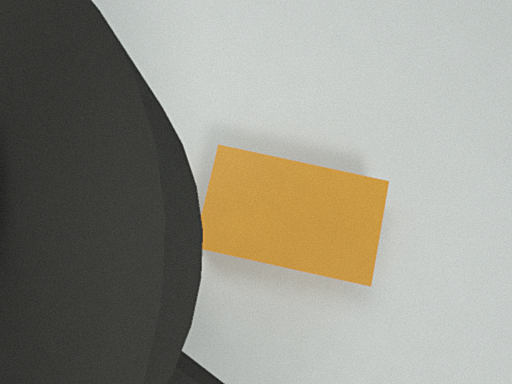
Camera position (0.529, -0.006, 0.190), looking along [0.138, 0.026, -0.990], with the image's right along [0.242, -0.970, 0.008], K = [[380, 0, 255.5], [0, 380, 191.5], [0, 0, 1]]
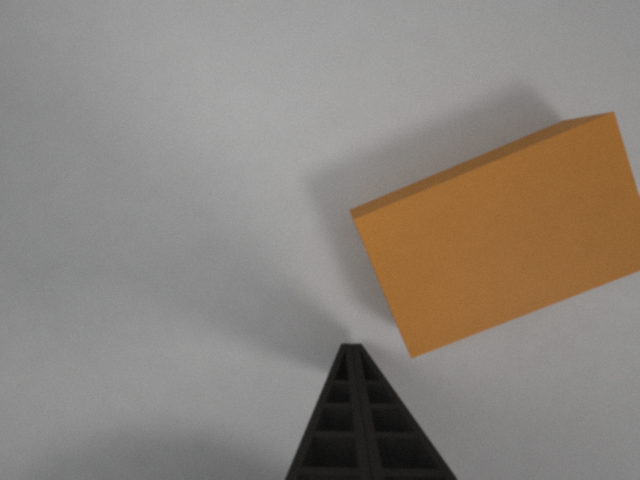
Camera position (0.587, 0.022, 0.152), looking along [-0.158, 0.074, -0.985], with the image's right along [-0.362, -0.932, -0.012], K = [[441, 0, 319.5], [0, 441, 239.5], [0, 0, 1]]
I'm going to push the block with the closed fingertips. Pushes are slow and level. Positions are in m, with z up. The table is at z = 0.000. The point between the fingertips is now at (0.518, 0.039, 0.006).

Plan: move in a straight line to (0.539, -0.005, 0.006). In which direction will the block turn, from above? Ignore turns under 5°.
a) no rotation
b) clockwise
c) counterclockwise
a

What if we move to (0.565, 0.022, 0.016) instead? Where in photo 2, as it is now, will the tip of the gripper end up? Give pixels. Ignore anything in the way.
(349, 228)
